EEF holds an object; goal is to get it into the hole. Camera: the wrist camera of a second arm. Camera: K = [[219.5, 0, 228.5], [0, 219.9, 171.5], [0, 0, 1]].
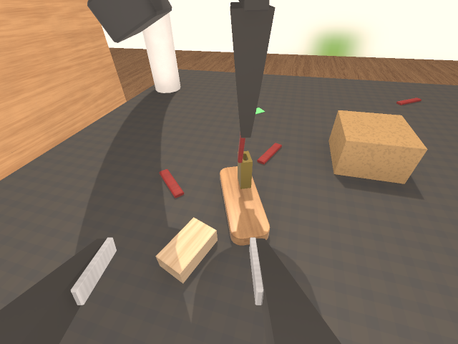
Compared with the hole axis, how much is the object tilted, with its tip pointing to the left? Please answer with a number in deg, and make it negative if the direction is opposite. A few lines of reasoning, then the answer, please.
Tip at (239, 159)
20 mm back along its center line: (241, 142)
If it were straight, that would be at (240, 140)
The difference has a component of 1.9 px to the right
At about 1.15 px/mm, that's 1.9 / 1.15 = 1.7 mm
Its back end leans asin(1.7 / 20) = 5° that way, so its tip points to the left
Answer: 5

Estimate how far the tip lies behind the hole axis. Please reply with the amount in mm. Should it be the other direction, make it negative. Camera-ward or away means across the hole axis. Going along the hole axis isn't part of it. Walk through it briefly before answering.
Tip at (239, 159), hole at (244, 156)
Gap along the axis ≈ 2.2 mm
Pushed straight in, it lands at (239, 161)
Its miss has a component of 4.6 px toward the viewer
Scale that way ≈ 0.63 px/mm
Offset = 4.6 / 0.63 = 7.3 mm
Answer: -7.3

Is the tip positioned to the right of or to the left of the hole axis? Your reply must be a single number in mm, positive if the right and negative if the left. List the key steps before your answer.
Tip at (239, 159), hole at (244, 156)
Gap along the axis ≈ 2.2 mm
Pushed straight in, it lands at (239, 161)
Its miss has a component of 4.9 px to the left
Scale that way ≈ 1.05 px/mm
Offset = 4.9 / 1.05 = 4.7 mm
Answer: -4.7
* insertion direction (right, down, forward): [0.02, 0.77, 0.64]
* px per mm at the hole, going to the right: 1.0
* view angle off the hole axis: 54°
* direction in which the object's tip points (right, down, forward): [-0.05, 0.68, 0.73]
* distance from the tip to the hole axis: 8.7 mm
